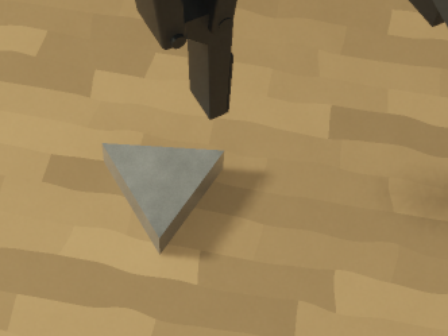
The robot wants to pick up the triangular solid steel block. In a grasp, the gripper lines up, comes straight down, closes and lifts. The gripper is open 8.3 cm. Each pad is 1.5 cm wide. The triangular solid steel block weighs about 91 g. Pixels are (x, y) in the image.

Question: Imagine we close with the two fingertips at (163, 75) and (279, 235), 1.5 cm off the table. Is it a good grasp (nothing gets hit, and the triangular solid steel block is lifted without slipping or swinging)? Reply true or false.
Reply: false
